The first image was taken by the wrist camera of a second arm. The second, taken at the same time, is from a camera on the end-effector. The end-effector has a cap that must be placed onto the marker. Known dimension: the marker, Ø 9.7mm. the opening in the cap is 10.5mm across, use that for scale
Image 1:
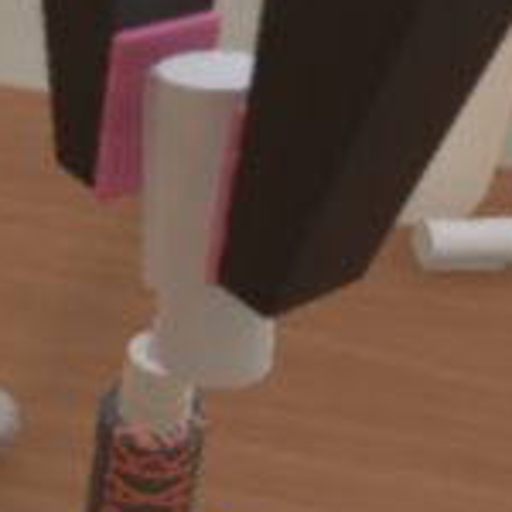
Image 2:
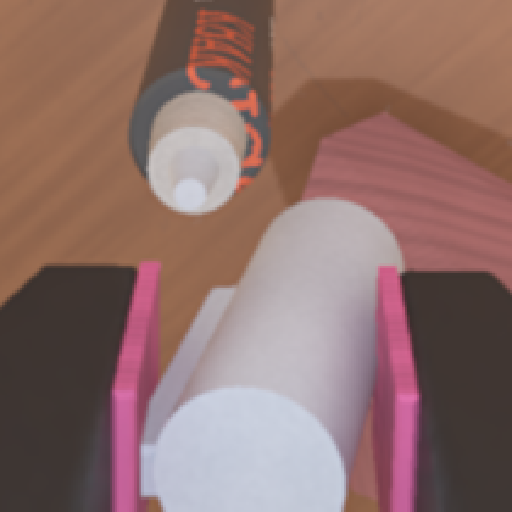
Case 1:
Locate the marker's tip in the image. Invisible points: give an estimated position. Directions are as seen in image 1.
(169, 314)
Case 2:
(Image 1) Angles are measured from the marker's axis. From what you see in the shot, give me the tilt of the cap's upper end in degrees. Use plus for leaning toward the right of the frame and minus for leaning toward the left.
-8°
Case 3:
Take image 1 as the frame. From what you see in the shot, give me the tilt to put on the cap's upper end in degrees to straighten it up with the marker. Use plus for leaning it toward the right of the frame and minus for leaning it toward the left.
8°
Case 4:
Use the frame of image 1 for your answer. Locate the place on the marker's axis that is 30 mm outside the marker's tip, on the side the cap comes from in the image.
(203, 106)
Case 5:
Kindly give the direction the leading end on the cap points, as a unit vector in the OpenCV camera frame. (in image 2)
[0.16, -0.19, 0.97]
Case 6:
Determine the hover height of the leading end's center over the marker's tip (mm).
3.9
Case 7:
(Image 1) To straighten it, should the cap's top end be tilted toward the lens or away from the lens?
Toward the lens, 7 degrees.
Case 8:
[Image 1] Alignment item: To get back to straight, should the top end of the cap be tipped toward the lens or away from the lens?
The top end should be tipped 7° toward the lens.
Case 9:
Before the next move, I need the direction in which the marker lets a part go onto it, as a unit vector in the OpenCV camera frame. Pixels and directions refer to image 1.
[-0.09, 0.88, 0.46]
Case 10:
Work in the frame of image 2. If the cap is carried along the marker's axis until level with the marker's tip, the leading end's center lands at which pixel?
(329, 249)
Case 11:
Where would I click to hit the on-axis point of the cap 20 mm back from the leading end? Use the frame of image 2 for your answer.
(290, 371)
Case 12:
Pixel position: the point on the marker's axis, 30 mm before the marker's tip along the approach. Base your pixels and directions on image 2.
(165, 347)
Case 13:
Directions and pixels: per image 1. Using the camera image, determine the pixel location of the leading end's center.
(213, 359)
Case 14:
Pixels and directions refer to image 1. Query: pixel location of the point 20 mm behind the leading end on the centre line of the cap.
(217, 201)
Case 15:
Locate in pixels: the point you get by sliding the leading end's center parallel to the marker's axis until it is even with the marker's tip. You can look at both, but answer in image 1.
(208, 385)
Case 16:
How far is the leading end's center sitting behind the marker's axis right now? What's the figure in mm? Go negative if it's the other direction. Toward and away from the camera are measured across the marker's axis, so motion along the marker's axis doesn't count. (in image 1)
-12.5
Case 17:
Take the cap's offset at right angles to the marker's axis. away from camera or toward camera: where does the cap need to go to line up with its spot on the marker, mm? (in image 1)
away from camera, 12.5 mm
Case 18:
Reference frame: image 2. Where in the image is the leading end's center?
(330, 267)
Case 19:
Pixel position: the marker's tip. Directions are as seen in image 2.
(190, 194)
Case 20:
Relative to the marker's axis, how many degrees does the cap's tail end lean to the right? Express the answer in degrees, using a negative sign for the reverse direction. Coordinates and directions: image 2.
-11
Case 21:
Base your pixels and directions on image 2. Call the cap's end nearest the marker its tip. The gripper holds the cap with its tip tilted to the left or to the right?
The tip is tilted to the right.
